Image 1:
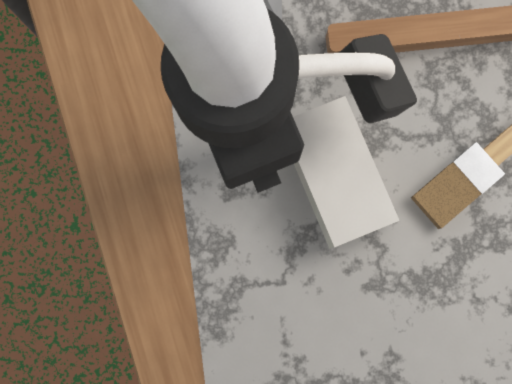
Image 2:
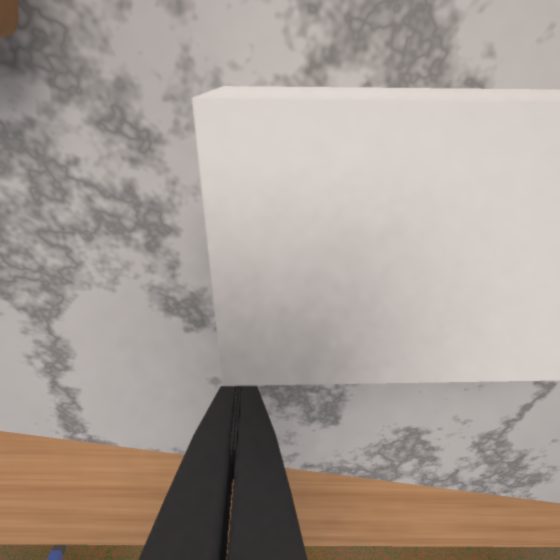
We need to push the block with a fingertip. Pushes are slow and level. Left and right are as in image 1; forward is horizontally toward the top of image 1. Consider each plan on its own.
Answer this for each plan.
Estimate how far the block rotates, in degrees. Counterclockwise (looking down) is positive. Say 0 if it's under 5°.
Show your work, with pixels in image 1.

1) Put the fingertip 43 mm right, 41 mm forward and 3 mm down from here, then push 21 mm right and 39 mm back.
Center of mass: [337, 174]
Path: [293, 98] to [317, 142]
The line of the push goes through the center of mass.
That leaves almost no lever to turn it.
Answer: 0

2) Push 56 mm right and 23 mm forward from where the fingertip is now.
Center of mass: [337, 174]
Path: [242, 144] to [308, 117]
Looking along the push, its line passes 55 mm left of the center of mass.
Pushing on the left turns it clockwise.
Answer: -23

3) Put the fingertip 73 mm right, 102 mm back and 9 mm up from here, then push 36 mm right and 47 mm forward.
Center of mass: [337, 174]
Path: [331, 265] to [374, 207]
Looking along the push, its line passes 41 mm right of the center of mass.
Pushing on the right turns it counterclockwise.
Answer: 27

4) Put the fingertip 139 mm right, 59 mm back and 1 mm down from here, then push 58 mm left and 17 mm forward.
Center of mass: [337, 174]
Path: [408, 213] to [339, 192]
Looking along the push, its line passes 13 mm left of the center of mass.
Pushing on the left turns it clockwise.
Answer: -23

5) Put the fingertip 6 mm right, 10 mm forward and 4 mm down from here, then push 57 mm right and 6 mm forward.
Center of mass: [337, 174]
Path: [249, 133] to [316, 126]
Looking along the push, its line passes 45 mm left of the center of mass.
Pushing on the left turns it clockwise.
Answer: -27

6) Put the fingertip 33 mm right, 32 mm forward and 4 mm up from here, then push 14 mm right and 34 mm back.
Center of mass: [337, 174]
Path: [281, 106] to [297, 145]
Looking along the push, its line passes 21 mm right of the center of mass.
Pushing on the right turns it counterclockwise.
Answer: 8

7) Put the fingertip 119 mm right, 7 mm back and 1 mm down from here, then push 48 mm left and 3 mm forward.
Center of mass: [337, 174]
Path: [382, 152] to [325, 149]
Looking along the push, its line passes 21 mm right of the center of mass.
Pushing on the right turns it counterclockwise.
Answer: 24

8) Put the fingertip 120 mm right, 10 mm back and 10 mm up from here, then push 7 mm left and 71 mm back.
Center of mass: [337, 174]
Path: [386, 153] to [380, 239]
Looking along the push, its line passes 39 mm left of the center of mass.
Pushing on the left turns it clockwise.
Answer: -17
